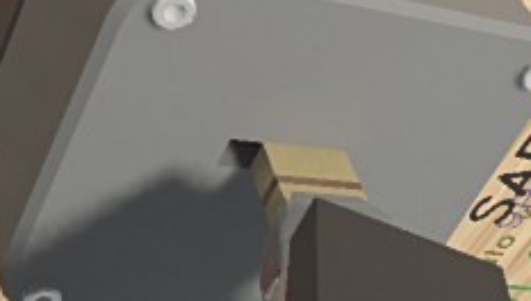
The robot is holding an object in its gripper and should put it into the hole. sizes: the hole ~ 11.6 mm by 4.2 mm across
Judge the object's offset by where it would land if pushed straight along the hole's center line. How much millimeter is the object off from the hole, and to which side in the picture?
3.2 mm to the right

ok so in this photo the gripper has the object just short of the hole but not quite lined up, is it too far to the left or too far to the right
too far to the right

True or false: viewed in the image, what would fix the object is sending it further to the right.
False

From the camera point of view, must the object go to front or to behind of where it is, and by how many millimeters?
To front, 2.1 mm

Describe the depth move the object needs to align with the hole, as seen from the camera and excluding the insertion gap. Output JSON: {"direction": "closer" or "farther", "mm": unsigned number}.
{"direction": "closer", "mm": 2.1}

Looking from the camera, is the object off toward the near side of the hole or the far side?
Far side
